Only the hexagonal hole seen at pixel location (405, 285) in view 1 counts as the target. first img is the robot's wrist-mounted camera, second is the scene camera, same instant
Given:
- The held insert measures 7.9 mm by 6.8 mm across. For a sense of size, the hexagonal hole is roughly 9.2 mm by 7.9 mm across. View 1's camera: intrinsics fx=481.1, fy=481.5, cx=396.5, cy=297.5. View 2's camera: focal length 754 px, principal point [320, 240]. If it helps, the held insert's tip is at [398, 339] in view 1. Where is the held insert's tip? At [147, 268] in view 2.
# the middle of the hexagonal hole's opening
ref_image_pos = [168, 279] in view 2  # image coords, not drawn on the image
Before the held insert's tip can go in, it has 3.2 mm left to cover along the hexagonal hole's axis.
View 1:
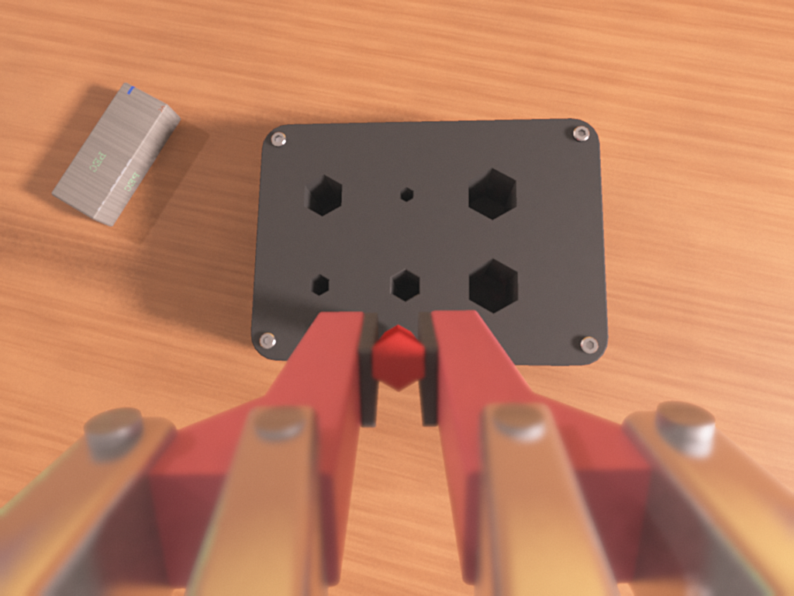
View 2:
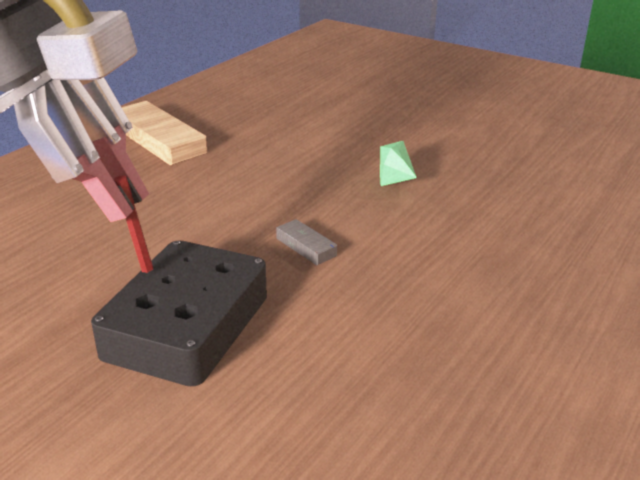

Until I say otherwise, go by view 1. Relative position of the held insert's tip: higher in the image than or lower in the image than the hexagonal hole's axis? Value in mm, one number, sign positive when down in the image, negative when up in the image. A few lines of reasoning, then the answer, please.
Tip at [398, 339], hexagonal hole at [405, 285]
Gap along the axis ≈ 3.2 mm
Pushed straight in, it lands at [398, 339]
Its miss has a component of 54.5 px down in the image
Scale that way ≈ 3.59 px/mm
Offset = 54.5 / 3.59 = 15.2 mm
Final answer: 15.2
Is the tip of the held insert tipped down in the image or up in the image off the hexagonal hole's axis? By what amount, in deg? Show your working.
Tip at [398, 339]
50 mm back along its center line: [398, 353]
If it were straight, that would be at [376, 322]
The difference has a component of 31.6 px down in the image
At about 6.08 px/mm, that's 31.6 / 6.08 = 5.2 mm
Its back end leans asin(5.2 / 50) = 6° that way, so its tip points up in the image
Final answer: 6 deg up
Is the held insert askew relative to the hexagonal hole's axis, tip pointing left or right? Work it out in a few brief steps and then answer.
Tip at [398, 339]
50 mm back along its center line: [398, 353]
If it were straight, that would be at [376, 322]
The difference has a component of 21.9 px right
At about 6.04 px/mm, that's 21.9 / 6.04 = 3.6 mm
Its back end leans asin(3.6 / 50) = 4° that way, so its tip points left
Final answer: Left
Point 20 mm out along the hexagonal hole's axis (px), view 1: [400, 271]
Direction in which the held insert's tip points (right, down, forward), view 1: [0.00, 0.04, 1.00]
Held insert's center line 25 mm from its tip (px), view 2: [137, 235]
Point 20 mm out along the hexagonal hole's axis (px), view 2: [164, 252]
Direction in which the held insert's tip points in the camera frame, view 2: [0.12, 0.82, 0.56]
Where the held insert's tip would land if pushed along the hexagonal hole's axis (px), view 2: [148, 273]
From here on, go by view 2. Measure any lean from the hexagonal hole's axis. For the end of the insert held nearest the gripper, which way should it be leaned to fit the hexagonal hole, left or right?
right
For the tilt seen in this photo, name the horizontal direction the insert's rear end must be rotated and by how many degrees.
Right, 7°
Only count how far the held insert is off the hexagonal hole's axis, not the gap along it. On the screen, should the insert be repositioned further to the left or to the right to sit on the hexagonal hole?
It should be repositioned further to the right.
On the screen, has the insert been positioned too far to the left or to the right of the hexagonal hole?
It has been positioned too far to the left.
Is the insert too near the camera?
No
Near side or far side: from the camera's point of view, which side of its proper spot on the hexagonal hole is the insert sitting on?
Far side
